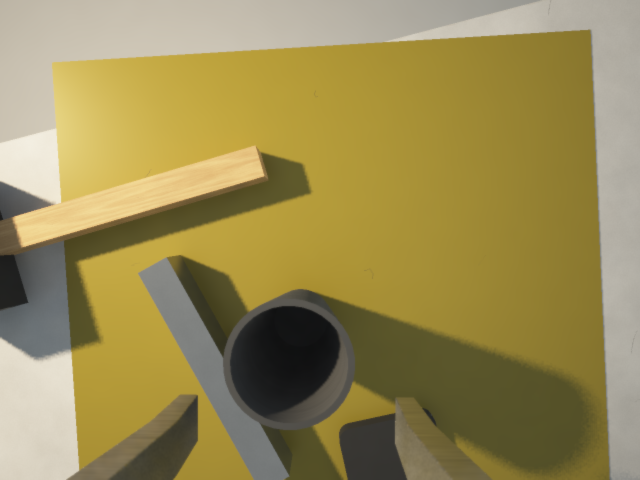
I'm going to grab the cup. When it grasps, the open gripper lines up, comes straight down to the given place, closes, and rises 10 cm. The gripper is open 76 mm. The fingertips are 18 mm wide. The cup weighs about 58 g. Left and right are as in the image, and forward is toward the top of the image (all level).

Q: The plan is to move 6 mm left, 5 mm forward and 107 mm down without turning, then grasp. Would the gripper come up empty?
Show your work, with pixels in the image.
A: Open fingertips: [241, 334] and [356, 335]
Their height above the table: 37 mm
Way in: clear.
The fingers overlap it by 64 mm from their tips.
Width at the pads: 56 mm
Once gripped, the pads press on it about 5° from head-on.
Weight: about 58 g
Center of mass: [296, 336], 2 mm horizontally from the middle of where it's gripped
The pads can hold that.
Answer: No

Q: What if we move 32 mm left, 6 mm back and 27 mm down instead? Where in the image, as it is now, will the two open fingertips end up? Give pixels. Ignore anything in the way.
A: [146, 402] and [313, 404]

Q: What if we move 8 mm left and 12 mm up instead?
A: [165, 433] and [378, 436]

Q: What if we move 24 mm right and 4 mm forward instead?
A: [261, 408] and [459, 411]

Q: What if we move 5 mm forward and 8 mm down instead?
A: [203, 397] and [391, 399]

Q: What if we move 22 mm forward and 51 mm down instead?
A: [229, 329] and [377, 331]

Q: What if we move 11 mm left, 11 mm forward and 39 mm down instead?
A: [202, 357] and [358, 359]

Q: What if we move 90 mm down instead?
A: [244, 349] and [368, 350]
